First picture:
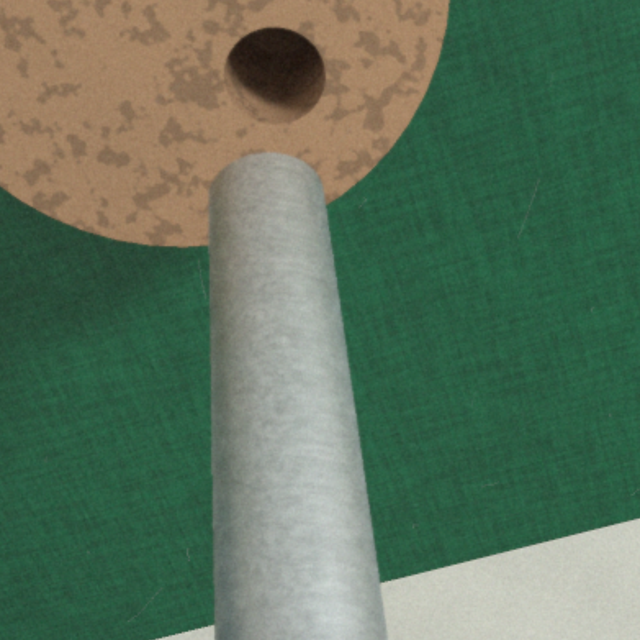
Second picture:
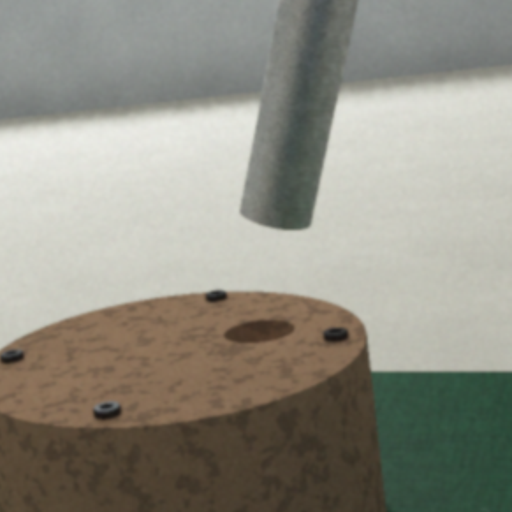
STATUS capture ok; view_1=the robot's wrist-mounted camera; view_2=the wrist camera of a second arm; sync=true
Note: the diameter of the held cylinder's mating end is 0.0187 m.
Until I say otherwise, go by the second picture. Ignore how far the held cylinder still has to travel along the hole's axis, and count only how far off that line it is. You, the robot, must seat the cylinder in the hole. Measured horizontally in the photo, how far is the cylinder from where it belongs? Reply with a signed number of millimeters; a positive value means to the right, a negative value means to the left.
+7.8 mm

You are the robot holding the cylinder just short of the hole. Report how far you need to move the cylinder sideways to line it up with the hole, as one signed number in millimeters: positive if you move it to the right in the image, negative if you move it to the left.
-7.8 mm

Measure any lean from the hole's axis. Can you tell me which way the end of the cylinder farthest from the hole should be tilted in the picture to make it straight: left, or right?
Left

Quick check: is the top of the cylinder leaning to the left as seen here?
No.

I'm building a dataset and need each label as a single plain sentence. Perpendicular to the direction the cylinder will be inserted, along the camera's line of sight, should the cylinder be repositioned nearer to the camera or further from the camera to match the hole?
It should be repositioned further from the camera.

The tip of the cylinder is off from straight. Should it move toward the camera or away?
toward
